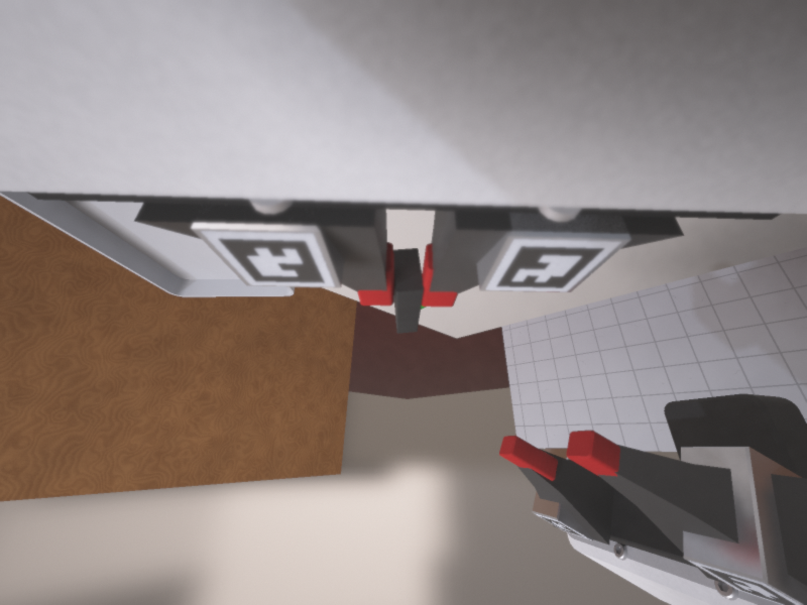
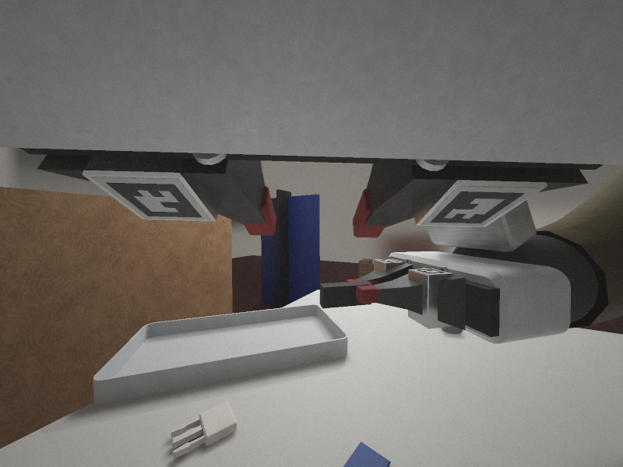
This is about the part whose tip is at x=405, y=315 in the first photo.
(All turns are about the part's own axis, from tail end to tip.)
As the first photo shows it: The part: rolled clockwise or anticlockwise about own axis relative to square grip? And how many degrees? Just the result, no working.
7° anticlockwise
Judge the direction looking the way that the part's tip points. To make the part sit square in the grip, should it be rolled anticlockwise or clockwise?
clockwise
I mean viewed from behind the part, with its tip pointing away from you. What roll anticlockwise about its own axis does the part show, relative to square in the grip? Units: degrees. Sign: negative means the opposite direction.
7
